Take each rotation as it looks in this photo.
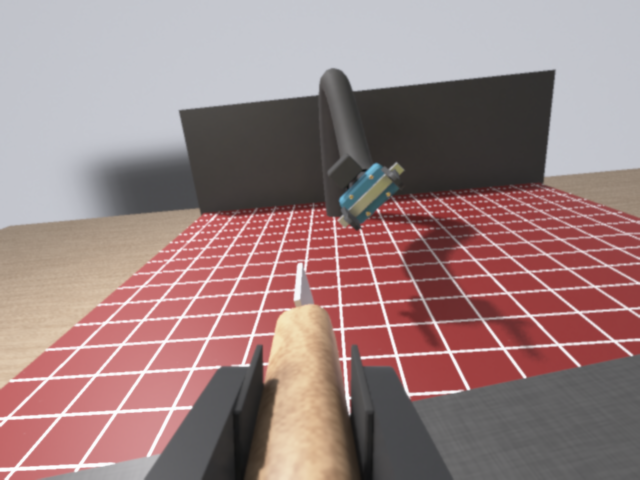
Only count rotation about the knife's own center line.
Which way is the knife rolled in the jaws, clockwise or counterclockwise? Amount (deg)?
counterclockwise, 15°

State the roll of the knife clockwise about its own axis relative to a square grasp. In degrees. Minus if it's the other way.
-15
